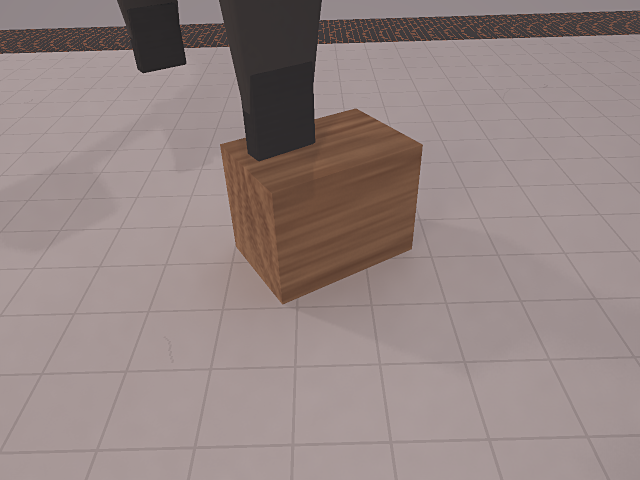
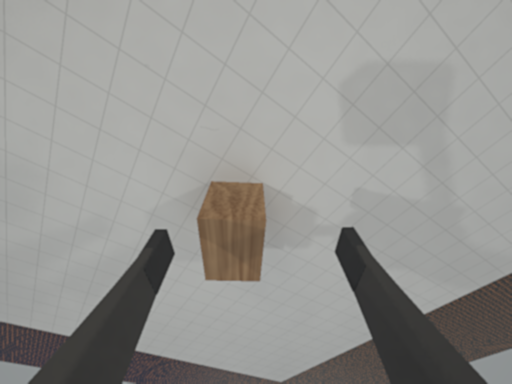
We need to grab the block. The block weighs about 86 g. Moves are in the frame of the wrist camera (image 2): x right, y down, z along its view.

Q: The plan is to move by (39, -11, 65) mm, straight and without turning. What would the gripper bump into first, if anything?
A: The block
